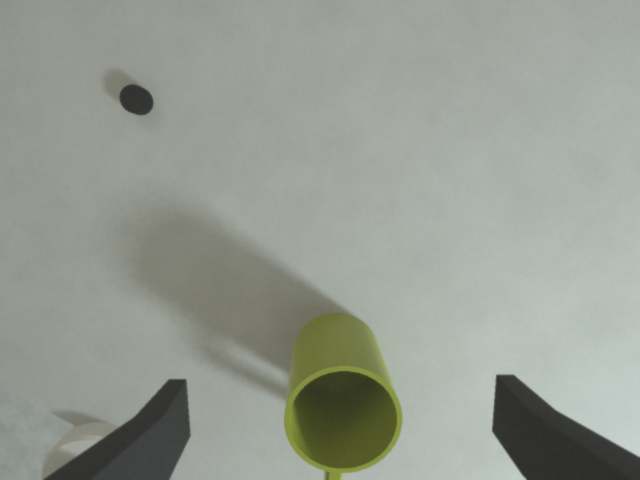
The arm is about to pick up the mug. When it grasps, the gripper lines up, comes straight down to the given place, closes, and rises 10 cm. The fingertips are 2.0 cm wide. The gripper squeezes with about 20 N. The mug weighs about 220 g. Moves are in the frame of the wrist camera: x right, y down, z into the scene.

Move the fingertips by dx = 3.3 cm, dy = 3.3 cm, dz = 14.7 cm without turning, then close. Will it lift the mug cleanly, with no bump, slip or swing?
No.

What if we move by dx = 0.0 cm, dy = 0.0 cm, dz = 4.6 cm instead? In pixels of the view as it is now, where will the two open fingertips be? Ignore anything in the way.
[225, 361] and [446, 358]

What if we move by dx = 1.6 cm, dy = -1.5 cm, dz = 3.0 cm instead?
[255, 335] and [499, 332]

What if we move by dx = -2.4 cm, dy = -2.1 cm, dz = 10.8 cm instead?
[210, 292] and [371, 290]
